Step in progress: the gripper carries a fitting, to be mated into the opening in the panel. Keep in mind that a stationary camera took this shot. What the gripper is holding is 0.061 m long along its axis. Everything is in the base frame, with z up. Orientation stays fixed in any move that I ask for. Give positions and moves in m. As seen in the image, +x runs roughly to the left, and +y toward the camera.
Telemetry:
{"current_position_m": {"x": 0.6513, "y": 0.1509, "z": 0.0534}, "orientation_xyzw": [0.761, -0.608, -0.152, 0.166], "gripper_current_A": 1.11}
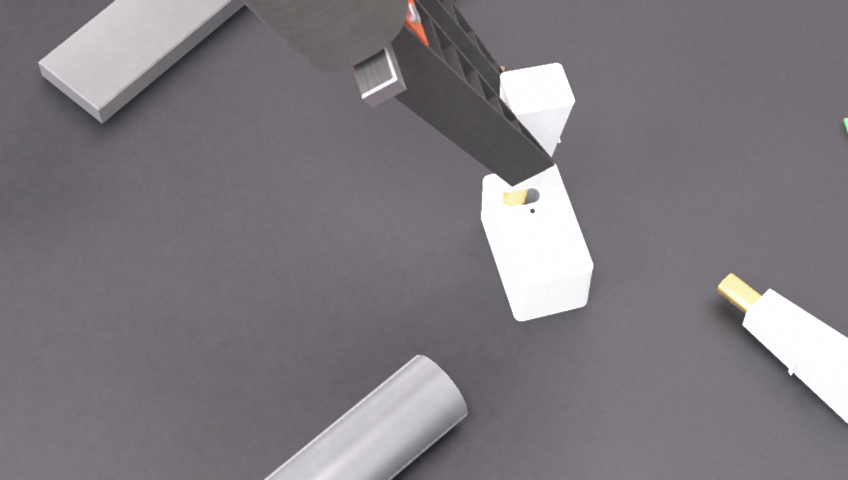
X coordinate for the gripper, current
0.6513
